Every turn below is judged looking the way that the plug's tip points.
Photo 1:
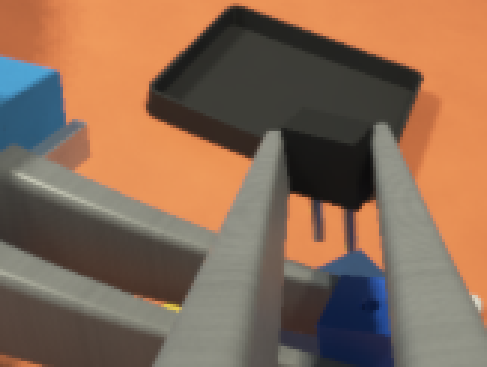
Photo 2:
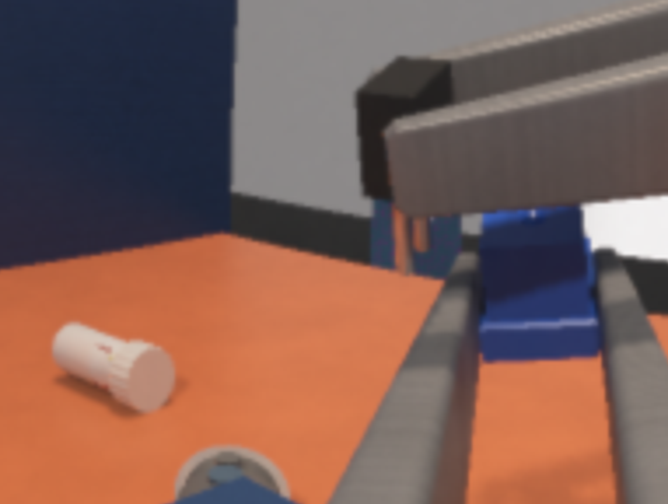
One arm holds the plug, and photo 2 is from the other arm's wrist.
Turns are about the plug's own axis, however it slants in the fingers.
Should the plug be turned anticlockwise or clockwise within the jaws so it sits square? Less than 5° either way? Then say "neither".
Anticlockwise
